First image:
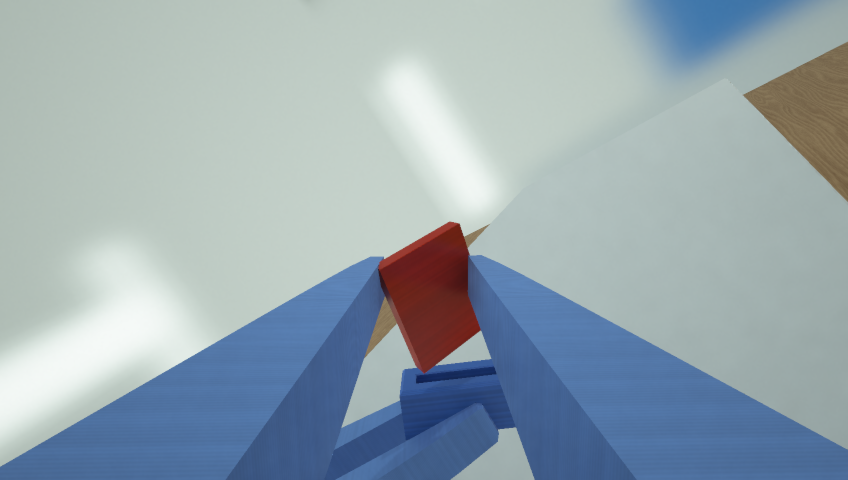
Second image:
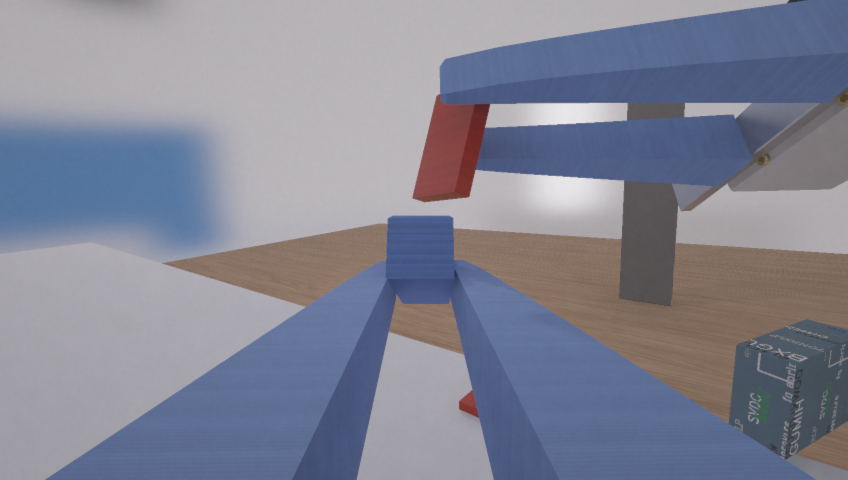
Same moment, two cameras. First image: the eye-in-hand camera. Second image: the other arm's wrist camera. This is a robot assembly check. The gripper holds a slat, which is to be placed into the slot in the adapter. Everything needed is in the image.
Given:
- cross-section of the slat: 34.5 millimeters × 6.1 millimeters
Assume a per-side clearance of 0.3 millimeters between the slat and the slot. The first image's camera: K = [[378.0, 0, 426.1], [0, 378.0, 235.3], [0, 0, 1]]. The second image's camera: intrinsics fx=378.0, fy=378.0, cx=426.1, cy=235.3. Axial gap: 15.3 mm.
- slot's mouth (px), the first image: [458, 373]
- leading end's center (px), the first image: [455, 343]
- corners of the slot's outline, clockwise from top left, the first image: [416, 374], [498, 364], [502, 372], [415, 382]
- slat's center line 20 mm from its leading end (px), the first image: [439, 302]
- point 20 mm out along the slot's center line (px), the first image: [452, 327]
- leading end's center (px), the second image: [437, 198]
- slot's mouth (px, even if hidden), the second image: [424, 236]
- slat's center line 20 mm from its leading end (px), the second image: [449, 147]
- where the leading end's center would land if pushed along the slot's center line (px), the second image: [438, 236]
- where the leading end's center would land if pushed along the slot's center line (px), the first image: [459, 380]
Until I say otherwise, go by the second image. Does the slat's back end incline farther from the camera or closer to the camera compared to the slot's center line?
closer
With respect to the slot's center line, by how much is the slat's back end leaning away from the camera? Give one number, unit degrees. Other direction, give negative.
-12
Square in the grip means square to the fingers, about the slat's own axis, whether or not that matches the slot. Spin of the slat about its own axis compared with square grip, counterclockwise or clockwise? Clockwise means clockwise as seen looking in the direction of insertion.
counterclockwise
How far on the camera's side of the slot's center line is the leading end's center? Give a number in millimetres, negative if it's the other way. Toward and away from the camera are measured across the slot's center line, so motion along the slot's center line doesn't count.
0.1
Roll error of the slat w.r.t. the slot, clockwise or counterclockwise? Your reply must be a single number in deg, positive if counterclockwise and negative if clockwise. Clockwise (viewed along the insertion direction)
30
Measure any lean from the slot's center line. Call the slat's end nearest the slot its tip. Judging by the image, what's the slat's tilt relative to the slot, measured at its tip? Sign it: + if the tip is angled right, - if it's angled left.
-13°
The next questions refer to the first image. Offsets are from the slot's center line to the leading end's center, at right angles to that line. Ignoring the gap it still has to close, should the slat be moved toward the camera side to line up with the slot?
No
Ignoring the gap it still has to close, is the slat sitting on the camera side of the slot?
Yes
